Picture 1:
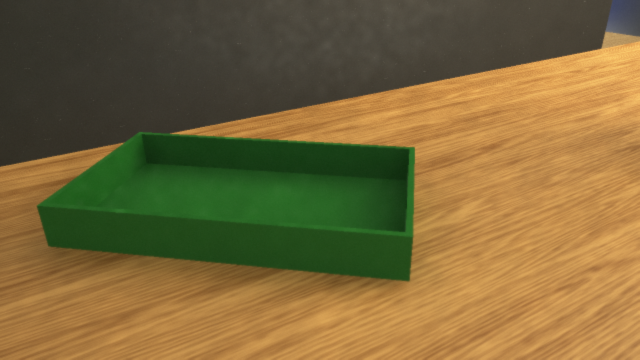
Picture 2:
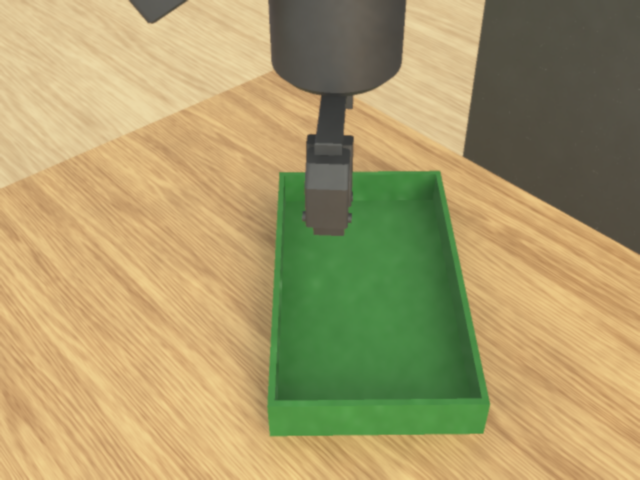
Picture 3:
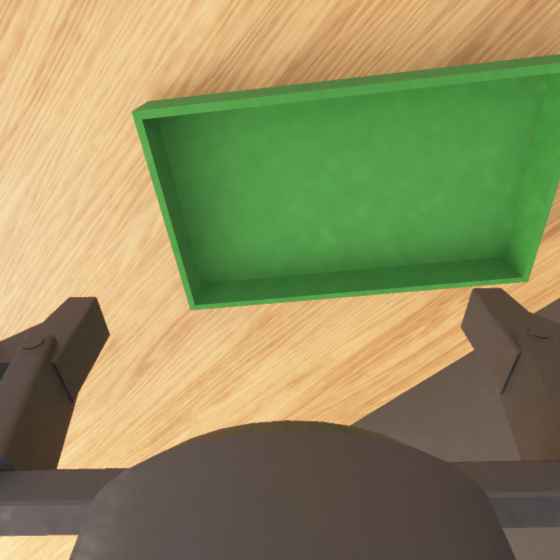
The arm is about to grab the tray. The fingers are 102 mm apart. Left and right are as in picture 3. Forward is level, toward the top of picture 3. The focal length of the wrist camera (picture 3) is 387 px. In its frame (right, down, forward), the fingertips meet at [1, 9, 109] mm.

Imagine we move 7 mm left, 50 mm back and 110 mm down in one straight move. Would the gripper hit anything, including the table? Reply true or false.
false
